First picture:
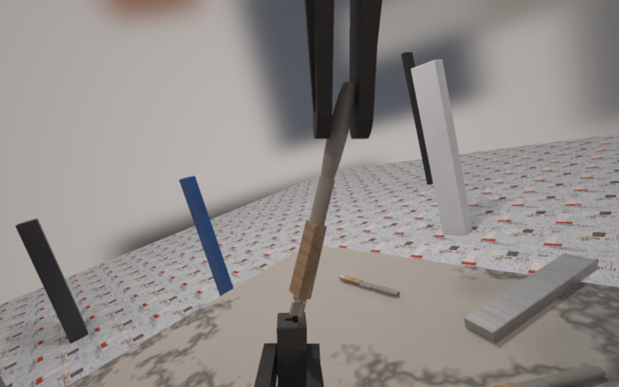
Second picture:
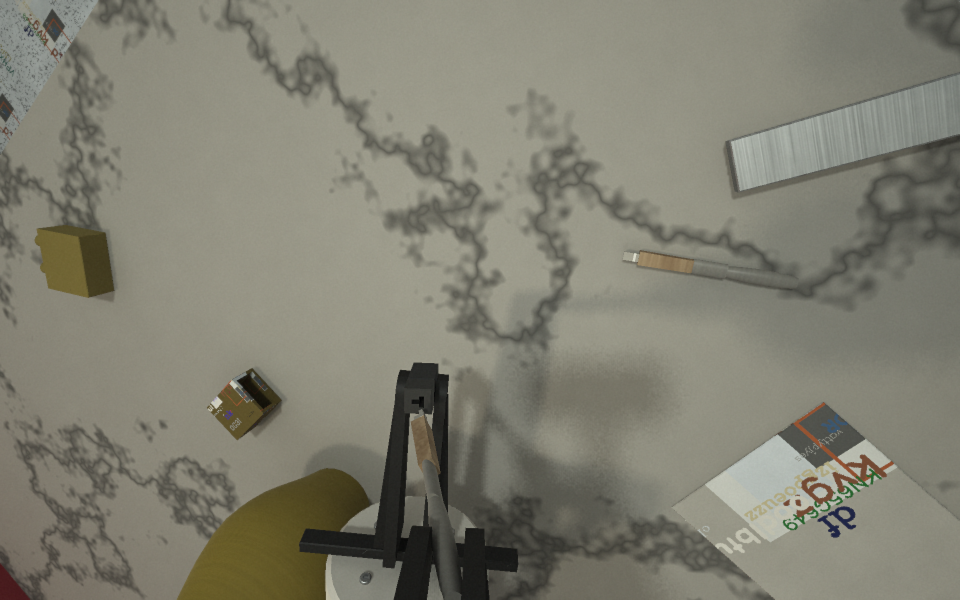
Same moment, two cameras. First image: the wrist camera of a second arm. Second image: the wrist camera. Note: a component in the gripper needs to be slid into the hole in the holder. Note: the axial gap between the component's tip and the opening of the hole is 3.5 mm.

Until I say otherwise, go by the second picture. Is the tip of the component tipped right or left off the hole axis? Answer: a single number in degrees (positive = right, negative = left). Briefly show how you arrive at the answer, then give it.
Tip at [419, 415]
50 mm back along its center line: [438, 515]
If it were straight, that would be at [391, 518]
The difference has a component of 44.3 px right
At about 4.09 px/mm, that's 44.3 / 4.09 = 10.8 mm
Its back end leans asin(10.8 / 50) = 12° that way, so its tip points left
So: -12
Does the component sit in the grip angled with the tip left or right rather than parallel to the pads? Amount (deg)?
13° left
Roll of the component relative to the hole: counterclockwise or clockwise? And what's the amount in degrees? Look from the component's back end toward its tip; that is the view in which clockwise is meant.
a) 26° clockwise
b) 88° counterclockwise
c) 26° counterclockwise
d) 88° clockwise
c
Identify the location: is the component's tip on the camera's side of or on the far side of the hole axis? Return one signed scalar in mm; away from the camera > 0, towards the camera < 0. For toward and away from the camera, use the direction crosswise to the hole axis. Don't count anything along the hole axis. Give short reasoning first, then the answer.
The second picture: tip at [419, 415], hole at [417, 401]
The first picture: tip at [294, 314], hole at [291, 319]
Let g be the gap along the axis, d the offset away from the second picture's camera, and s the offset to the right in the second picture
s ≈ 1.8 mm
In the second picture it looks 4.3 mm out along the axis: 0.48 g + 0.88 d - 0.01 s = 4.3
In the first picture it looks 1.4 mm out along the axis: 0.87 g - 0.49 d - 0.11 s = 1.4
Solving: g = 3.5 mm, d = 3.0 mm
So: 3.0
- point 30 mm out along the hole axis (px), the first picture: [290, 232]
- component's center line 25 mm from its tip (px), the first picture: [312, 241]
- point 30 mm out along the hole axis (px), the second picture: [403, 451]
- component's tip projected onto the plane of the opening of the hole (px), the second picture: [420, 410]
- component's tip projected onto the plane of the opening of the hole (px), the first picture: [294, 324]
